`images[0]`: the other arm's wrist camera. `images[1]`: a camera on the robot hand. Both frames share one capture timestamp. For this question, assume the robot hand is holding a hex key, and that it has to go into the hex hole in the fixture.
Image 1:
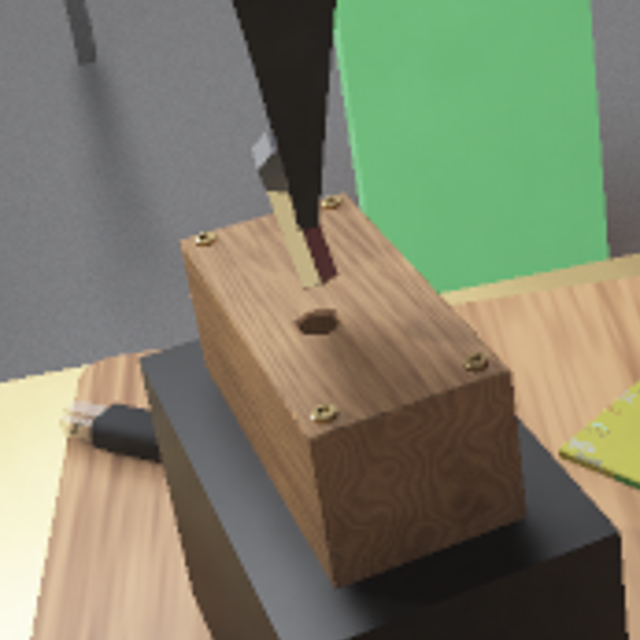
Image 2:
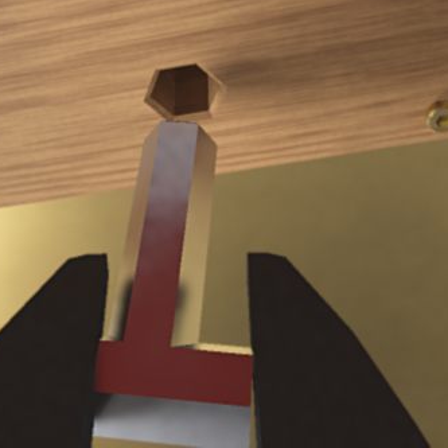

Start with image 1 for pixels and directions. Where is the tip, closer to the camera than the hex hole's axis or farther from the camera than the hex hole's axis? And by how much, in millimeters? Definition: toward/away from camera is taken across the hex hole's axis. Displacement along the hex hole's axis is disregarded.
farther, 0.4 mm
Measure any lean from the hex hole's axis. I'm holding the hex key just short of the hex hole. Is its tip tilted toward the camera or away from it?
Toward the camera.
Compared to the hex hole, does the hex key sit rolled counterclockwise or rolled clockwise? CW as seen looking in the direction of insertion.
clockwise
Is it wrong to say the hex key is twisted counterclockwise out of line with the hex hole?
Yes
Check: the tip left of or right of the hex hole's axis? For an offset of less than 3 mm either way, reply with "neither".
neither
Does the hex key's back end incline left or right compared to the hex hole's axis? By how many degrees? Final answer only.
left, 10°
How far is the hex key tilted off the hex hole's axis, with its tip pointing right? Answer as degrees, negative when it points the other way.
+10
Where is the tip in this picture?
(319, 279)
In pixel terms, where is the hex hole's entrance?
(319, 321)
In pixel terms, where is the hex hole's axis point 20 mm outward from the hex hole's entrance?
(306, 244)
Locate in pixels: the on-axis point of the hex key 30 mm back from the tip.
(276, 159)
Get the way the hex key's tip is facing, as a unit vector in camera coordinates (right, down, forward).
[0.28, 0.89, 0.34]
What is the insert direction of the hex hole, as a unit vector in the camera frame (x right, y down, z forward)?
[0.10, 0.90, 0.42]
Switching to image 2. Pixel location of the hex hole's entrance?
(184, 94)
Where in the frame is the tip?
(181, 138)
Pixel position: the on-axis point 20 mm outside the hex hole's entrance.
(183, 204)
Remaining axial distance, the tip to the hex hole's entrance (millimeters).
10.6 mm
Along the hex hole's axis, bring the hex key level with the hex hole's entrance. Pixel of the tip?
(182, 85)
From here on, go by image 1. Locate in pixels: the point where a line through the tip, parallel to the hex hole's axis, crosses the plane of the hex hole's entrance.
(326, 319)
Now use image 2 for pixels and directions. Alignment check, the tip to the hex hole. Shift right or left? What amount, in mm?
right, 0.4 mm
